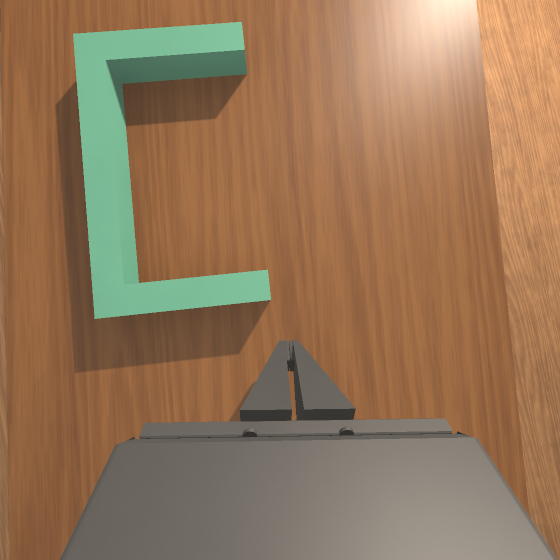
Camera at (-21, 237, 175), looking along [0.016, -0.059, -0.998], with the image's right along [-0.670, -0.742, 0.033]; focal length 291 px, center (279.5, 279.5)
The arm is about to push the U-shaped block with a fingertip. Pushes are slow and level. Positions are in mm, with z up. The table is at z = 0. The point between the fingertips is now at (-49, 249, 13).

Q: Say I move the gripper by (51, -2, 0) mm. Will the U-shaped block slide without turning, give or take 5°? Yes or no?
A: Yes

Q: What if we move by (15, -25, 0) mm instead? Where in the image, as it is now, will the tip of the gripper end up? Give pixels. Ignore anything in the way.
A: (303, 295)

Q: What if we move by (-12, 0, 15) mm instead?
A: (306, 369)
